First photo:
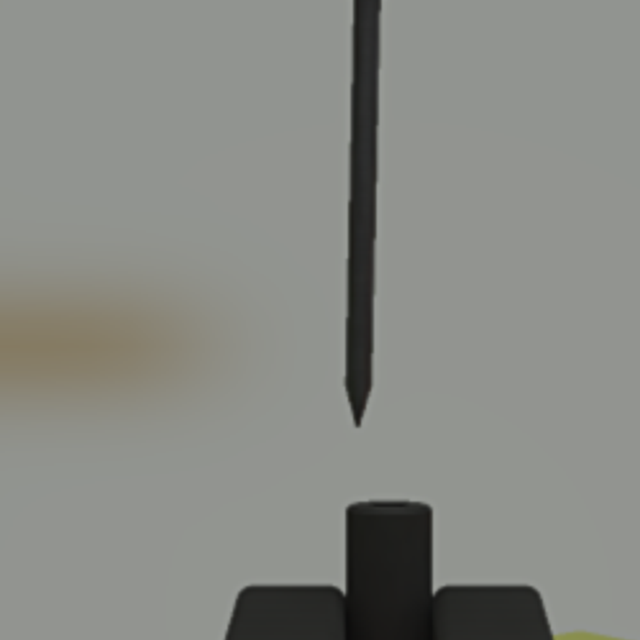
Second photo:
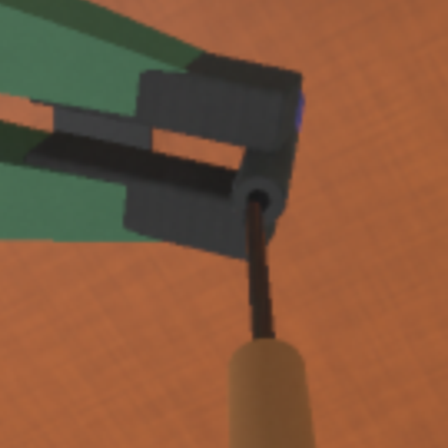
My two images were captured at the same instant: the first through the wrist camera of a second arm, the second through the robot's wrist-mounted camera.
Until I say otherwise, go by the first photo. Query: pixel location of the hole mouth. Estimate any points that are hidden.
(389, 504)
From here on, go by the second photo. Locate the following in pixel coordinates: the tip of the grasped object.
(252, 201)
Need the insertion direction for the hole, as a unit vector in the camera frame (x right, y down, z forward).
[0.06, -0.54, 0.84]
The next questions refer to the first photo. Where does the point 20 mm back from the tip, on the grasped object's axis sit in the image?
(363, 165)
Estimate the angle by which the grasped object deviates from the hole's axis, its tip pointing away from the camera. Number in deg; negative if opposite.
-7.7
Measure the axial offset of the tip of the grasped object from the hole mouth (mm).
6.0
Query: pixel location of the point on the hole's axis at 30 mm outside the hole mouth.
(389, 105)
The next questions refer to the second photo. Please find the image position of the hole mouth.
(258, 201)
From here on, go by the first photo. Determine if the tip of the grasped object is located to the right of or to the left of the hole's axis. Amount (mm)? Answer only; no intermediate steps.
2.4 mm left
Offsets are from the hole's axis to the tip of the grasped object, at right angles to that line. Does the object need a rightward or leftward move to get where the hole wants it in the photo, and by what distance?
Rightward, 2.4 mm
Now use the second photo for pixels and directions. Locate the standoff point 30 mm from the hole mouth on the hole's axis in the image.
(230, 319)
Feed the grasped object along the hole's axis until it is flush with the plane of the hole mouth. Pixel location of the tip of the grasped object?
(257, 182)
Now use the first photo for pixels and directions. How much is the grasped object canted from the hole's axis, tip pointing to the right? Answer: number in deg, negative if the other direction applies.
-1.4
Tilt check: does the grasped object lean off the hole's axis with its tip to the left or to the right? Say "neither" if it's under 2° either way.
neither
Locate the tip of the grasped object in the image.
(357, 427)
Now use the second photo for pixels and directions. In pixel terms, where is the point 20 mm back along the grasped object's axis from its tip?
(259, 286)
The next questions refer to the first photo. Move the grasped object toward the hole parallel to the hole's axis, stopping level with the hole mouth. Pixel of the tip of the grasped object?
(357, 505)
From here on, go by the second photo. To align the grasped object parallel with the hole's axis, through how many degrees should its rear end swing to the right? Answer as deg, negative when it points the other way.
-7.8
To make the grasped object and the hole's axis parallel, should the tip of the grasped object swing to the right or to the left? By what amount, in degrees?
7.8° right
